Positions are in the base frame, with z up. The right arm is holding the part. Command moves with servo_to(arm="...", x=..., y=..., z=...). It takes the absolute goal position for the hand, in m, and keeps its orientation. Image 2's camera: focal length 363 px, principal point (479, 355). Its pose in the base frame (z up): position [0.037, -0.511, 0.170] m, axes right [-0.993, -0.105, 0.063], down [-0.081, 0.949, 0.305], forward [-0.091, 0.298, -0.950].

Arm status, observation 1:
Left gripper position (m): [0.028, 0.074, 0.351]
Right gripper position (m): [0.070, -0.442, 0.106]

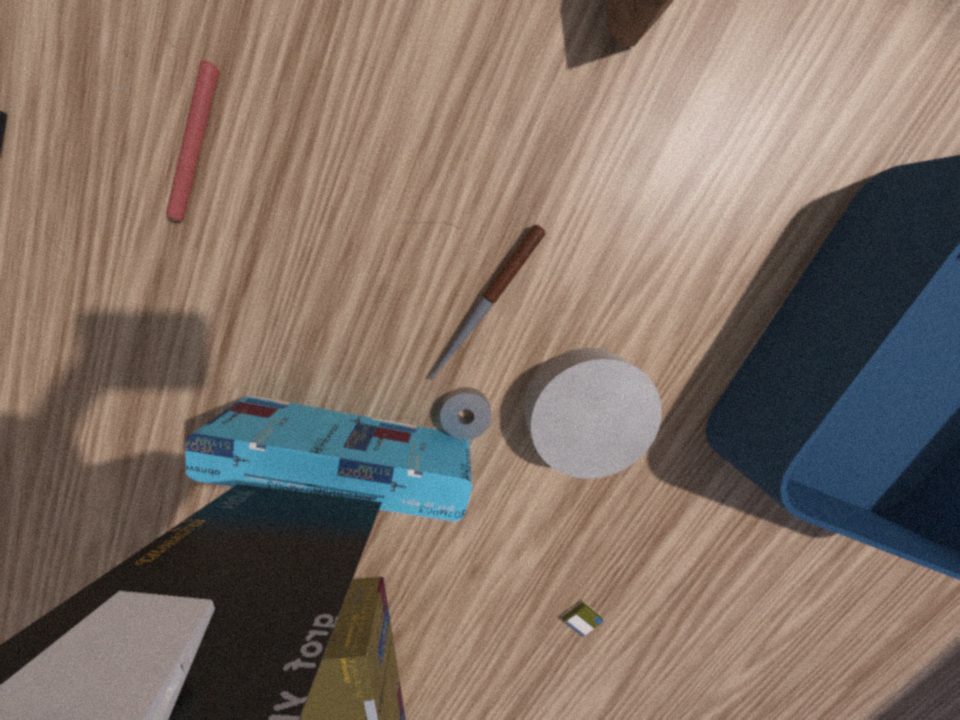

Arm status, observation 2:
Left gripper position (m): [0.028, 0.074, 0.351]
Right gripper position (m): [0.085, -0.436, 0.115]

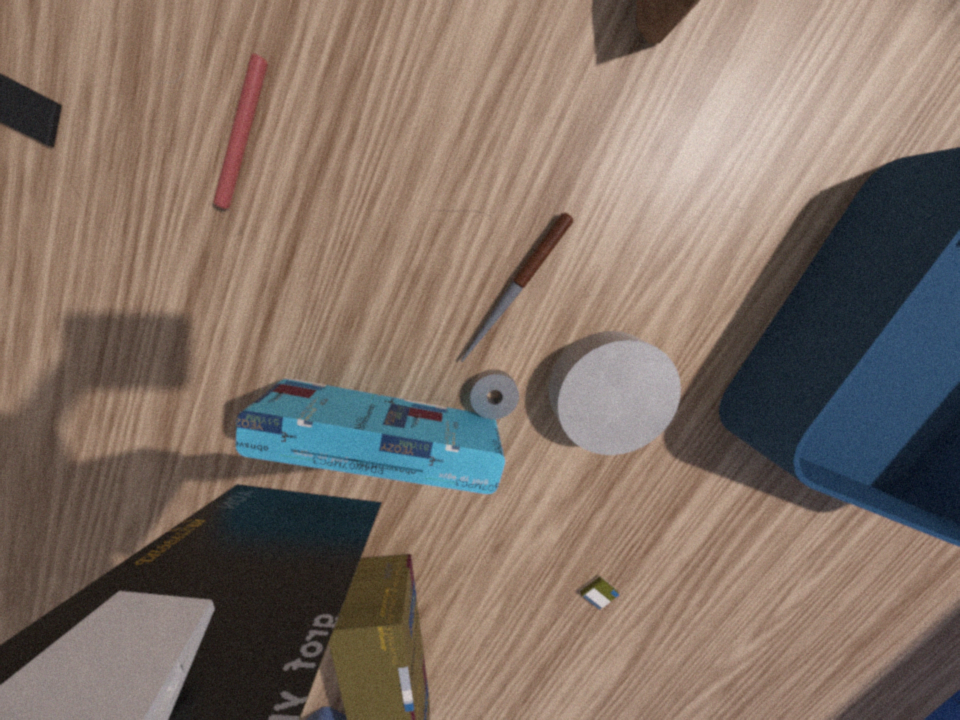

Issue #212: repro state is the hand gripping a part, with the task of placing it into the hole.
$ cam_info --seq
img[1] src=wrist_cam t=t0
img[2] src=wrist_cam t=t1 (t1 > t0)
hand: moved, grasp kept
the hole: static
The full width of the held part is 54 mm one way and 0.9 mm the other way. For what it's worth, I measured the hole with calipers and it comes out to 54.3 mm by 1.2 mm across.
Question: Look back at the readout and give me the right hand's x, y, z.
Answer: [0.085, -0.436, 0.115]
